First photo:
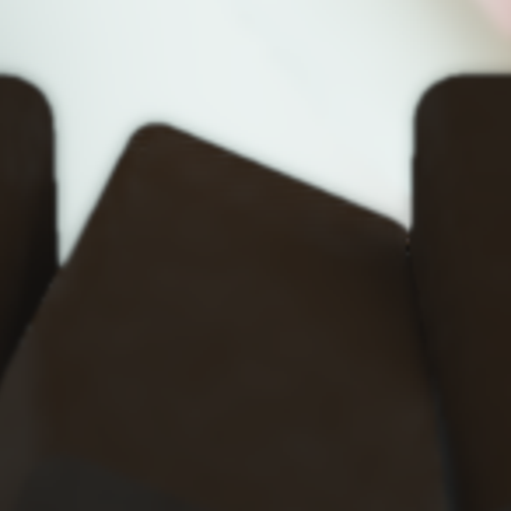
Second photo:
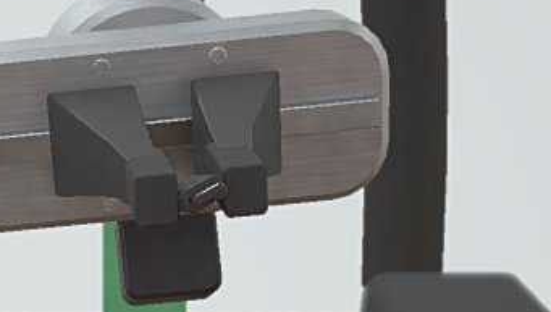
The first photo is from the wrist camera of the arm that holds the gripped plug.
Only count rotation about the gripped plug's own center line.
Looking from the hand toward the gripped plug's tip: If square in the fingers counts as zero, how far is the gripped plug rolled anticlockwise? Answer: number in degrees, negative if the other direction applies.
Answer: -23
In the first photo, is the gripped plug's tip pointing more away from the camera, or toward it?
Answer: away
